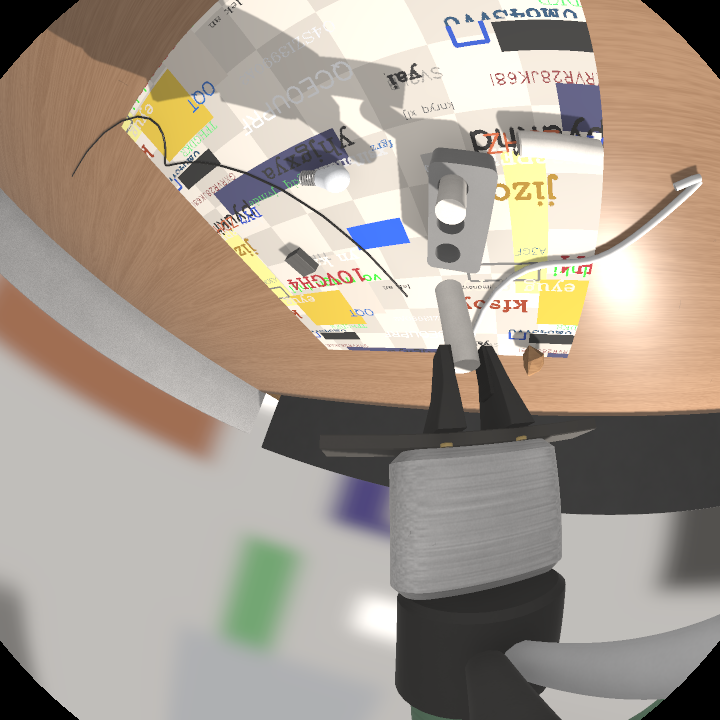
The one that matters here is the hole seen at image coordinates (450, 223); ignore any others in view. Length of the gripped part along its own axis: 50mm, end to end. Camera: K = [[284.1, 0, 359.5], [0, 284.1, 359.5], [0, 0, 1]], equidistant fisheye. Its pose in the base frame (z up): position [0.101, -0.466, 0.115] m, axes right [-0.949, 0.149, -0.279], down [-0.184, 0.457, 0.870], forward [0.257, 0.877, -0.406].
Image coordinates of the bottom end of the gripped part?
(448, 287)

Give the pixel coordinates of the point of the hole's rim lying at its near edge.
(451, 211)

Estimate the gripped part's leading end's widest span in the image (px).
24 px

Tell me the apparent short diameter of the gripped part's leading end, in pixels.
16 px

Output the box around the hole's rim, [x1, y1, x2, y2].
[436, 211, 464, 234]

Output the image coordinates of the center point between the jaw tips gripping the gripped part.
(462, 350)

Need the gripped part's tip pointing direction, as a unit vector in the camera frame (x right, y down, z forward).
[0.00, -0.89, 0.45]

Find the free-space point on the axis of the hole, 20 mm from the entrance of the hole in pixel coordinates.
(448, 242)

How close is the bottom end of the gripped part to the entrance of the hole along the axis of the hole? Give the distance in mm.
43 mm

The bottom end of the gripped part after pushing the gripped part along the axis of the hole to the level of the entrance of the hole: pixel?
(453, 241)

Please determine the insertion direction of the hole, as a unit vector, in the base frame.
[0.00, 0.00, -1.00]

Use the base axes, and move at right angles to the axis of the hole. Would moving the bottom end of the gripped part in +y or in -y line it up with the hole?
-y

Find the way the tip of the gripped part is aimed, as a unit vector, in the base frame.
[0.28, -0.01, -0.96]

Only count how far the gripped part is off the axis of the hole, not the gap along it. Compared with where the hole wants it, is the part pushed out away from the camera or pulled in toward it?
Pushed out

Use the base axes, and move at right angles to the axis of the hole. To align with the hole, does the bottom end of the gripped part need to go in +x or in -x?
+x

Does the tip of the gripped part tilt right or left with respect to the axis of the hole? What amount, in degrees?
left, 16 deg

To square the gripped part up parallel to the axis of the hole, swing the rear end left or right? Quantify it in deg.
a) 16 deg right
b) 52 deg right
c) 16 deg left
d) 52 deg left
c
